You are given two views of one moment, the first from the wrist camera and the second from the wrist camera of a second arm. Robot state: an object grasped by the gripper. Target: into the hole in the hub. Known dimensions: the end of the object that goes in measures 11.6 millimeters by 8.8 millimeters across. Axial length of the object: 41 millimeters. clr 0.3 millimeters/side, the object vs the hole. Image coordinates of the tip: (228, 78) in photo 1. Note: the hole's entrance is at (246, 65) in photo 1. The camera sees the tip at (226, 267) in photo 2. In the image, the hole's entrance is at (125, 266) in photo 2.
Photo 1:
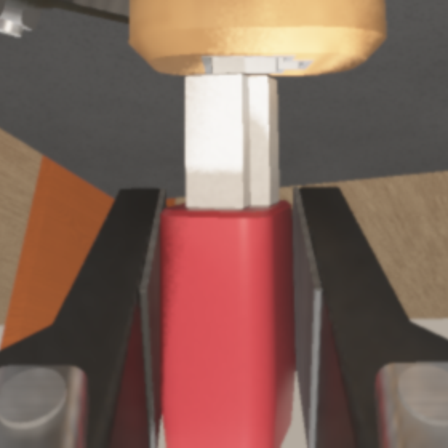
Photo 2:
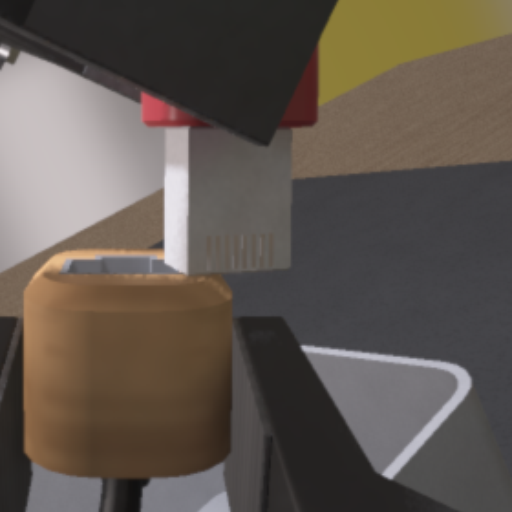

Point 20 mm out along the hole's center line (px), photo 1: (248, 263)
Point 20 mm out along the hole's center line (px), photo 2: (125, 82)
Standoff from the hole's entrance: 0.2 mm
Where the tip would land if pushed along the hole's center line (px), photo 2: (226, 269)
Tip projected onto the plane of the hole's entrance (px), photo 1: (228, 77)

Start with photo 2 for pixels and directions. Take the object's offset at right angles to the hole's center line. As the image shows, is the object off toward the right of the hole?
Yes

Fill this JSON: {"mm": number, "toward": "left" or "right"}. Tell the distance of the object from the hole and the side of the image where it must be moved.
{"mm": 10.8, "toward": "left"}

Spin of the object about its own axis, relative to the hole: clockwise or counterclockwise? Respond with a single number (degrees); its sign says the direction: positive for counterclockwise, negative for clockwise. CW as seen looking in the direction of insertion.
17.3

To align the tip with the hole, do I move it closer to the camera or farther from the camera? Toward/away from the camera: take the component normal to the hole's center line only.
Farther
